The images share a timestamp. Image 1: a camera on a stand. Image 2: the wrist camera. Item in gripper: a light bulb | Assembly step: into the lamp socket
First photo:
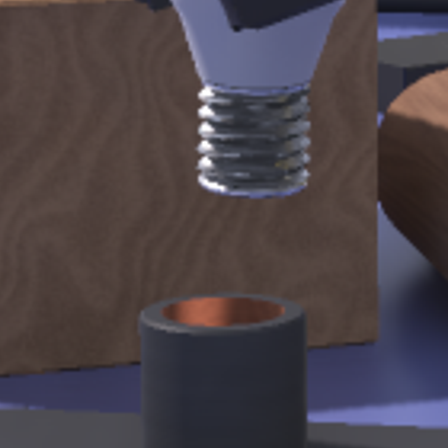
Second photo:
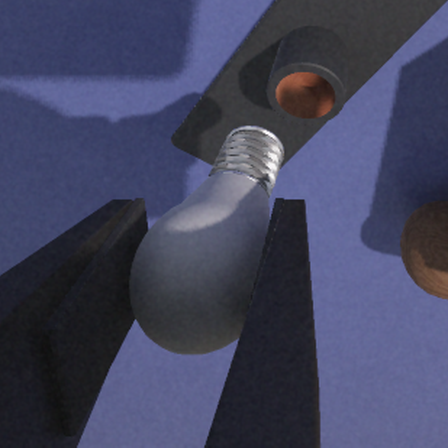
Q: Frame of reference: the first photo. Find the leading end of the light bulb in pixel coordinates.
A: [252, 184]
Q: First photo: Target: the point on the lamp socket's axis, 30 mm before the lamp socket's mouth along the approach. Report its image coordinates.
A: [219, 39]
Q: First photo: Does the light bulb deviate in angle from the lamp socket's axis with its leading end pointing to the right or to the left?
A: left
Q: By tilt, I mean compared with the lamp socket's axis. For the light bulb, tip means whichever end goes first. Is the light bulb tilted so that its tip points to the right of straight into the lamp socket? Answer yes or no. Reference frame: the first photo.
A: no
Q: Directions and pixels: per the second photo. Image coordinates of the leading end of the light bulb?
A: [255, 146]
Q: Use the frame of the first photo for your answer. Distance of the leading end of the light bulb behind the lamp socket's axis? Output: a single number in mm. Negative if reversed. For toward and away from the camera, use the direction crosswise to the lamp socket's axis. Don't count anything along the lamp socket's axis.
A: -7
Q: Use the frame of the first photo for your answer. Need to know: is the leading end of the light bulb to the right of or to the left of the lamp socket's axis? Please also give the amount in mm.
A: right, 3 mm
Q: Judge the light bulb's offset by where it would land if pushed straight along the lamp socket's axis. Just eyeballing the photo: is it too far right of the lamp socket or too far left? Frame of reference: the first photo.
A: It's too far right.
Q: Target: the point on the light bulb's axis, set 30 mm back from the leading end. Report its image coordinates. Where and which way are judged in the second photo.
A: [192, 302]
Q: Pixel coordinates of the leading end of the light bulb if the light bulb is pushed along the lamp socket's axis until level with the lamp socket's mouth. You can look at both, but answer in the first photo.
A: [254, 326]
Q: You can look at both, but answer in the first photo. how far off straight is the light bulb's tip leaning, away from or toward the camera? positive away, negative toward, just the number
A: +4°
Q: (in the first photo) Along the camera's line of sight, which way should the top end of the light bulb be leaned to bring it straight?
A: Away from the camera
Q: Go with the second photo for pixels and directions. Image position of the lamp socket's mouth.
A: [305, 96]
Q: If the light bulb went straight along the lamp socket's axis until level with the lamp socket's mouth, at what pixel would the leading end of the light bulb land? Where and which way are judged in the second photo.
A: [270, 96]
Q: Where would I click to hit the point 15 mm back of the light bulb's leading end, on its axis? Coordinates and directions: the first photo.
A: [256, 46]
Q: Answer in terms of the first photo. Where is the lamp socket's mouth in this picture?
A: [222, 311]
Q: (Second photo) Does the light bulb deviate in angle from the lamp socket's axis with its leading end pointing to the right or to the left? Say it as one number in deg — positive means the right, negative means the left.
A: 4
